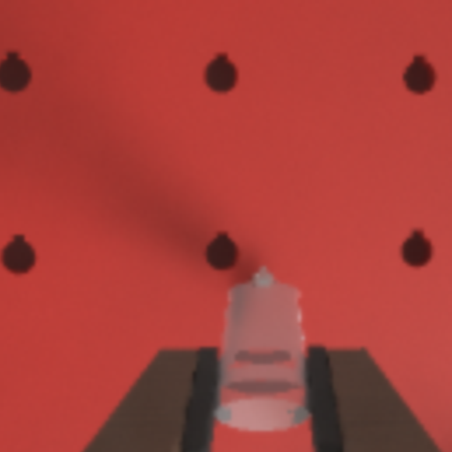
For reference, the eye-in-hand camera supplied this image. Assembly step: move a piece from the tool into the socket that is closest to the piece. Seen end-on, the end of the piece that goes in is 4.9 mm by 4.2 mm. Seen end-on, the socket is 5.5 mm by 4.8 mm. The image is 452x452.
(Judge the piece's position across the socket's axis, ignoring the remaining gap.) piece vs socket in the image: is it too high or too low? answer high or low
low
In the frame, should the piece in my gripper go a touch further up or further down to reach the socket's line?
up
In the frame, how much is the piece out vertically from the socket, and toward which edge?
4.5 mm, toward the bottom edge
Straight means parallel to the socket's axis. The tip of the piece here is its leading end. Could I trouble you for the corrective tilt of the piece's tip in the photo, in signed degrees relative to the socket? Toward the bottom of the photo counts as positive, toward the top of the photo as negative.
+5°
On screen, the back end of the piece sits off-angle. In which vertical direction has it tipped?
Down
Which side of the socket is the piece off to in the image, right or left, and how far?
Right, 5.7 mm
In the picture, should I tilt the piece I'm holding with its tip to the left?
Yes
